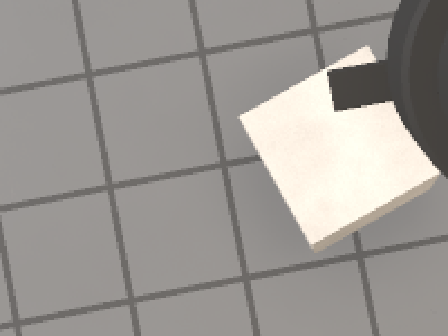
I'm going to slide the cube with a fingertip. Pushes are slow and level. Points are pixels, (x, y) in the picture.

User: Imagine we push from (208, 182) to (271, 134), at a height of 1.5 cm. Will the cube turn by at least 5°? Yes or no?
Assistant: Yes

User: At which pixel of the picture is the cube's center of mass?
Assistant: (339, 155)
